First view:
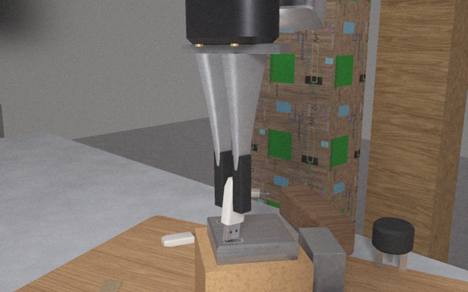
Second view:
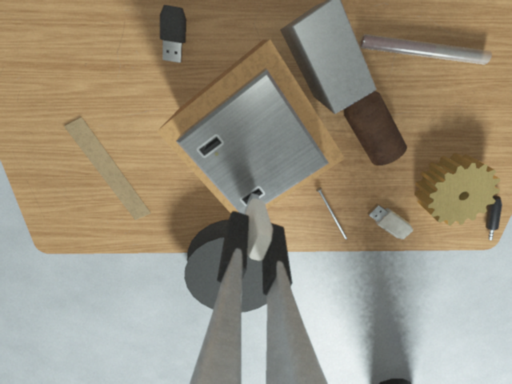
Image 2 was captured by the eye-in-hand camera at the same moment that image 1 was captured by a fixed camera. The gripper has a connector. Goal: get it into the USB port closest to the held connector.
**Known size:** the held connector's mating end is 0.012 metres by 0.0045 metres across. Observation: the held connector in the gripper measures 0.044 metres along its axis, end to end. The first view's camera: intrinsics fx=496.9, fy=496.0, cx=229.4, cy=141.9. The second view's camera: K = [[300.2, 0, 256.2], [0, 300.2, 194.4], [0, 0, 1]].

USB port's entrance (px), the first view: (233,240)
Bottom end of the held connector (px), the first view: (230,238)
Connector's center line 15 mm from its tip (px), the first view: (232,217)
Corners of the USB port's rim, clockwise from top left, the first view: (224,239), (241,238), (242,241), (225,242)
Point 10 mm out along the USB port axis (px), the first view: (233,227)
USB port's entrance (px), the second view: (252,196)
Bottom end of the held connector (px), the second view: (251,203)
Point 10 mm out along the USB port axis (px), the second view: (252,205)
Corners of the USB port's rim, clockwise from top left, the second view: (241,199), (258,187), (263,193), (246,205)
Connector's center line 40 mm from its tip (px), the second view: (259,242)
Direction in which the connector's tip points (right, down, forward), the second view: [-0.10, -0.40, 0.91]
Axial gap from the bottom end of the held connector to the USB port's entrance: 0.30 cm
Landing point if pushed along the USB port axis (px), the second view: (251,200)
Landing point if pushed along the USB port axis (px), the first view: (230,241)

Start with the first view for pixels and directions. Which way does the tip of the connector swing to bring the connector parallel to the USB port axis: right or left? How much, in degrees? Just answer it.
Right, 5°

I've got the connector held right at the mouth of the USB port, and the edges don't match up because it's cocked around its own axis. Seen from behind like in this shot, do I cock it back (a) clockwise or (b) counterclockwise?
a

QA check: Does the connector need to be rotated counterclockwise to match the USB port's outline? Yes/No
No

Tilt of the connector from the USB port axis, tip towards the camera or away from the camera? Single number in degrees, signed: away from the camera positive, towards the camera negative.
-1

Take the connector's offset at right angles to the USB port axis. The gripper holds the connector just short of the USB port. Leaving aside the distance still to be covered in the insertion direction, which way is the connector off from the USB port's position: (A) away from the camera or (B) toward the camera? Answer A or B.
B

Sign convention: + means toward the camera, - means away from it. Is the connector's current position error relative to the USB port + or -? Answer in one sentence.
The error is +.
